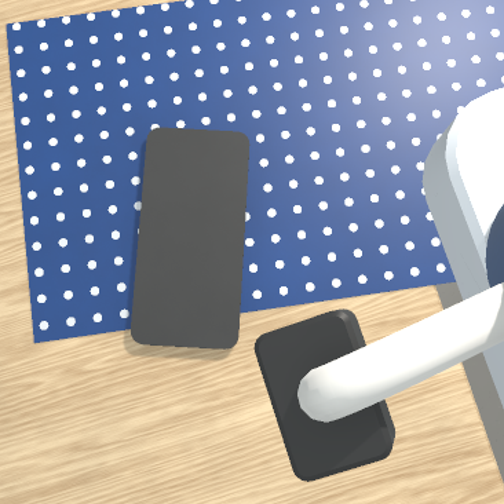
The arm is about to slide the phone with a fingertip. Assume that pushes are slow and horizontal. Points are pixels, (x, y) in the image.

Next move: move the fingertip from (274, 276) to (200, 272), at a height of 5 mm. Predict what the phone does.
It slides, and turns clockwise by about 20° (seen from above).
